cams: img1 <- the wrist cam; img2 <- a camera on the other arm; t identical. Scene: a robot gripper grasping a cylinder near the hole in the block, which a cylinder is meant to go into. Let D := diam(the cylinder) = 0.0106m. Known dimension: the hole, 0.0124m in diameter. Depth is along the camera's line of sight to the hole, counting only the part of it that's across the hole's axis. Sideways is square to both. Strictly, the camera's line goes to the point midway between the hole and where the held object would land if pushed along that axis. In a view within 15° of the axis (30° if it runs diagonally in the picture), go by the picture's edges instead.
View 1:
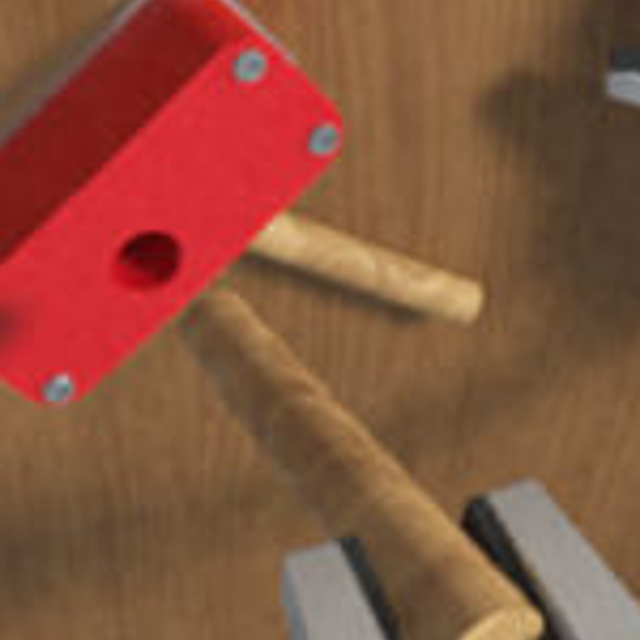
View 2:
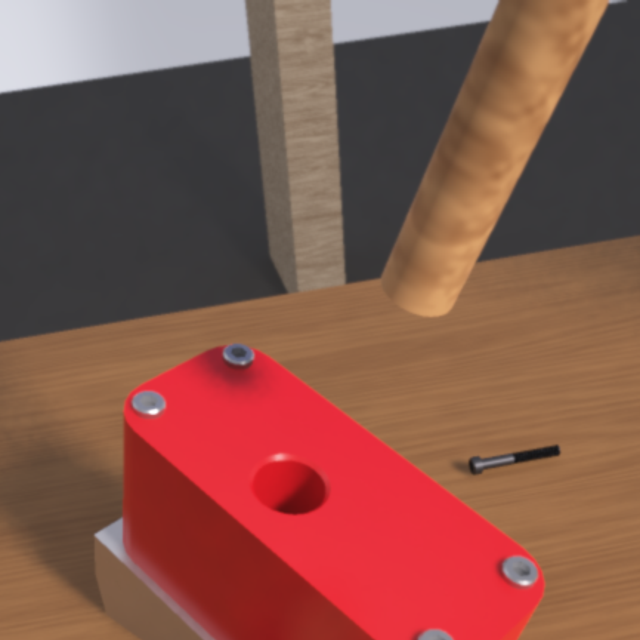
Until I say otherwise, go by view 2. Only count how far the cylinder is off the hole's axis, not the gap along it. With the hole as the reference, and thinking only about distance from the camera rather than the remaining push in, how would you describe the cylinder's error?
Further from the camera than the target
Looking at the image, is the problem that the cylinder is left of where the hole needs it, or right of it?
It's right of it.
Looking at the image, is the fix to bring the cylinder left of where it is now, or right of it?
The fix is to bring it left.
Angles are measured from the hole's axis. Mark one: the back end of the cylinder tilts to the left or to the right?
right
